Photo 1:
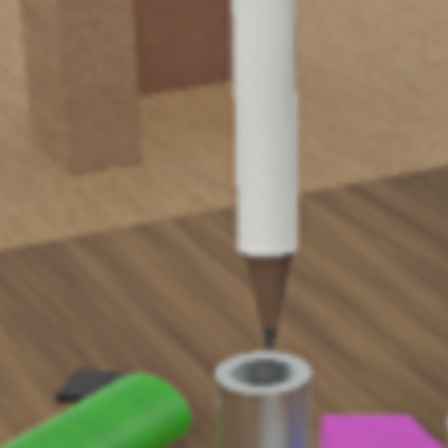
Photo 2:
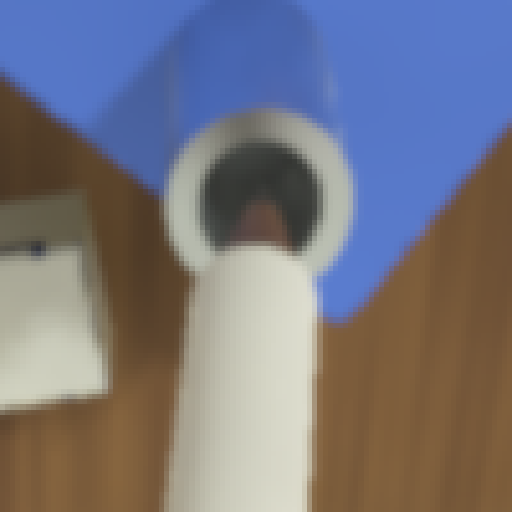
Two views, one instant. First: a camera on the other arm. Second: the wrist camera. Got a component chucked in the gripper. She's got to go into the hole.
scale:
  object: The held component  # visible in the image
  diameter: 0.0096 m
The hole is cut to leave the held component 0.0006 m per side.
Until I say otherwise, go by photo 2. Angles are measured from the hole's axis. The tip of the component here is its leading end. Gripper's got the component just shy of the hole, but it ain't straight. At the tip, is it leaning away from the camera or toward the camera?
Toward
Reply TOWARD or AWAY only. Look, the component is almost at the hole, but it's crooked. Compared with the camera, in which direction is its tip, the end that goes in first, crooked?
TOWARD
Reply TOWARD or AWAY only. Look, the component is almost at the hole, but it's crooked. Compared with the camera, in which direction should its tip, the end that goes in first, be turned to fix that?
AWAY
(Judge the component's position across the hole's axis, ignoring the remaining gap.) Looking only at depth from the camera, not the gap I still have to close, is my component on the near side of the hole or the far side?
It's on the near side.
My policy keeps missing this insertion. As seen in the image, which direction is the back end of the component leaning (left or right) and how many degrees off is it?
Left, 5 degrees
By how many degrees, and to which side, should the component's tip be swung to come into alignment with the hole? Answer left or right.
5 degrees, left
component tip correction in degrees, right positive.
-5
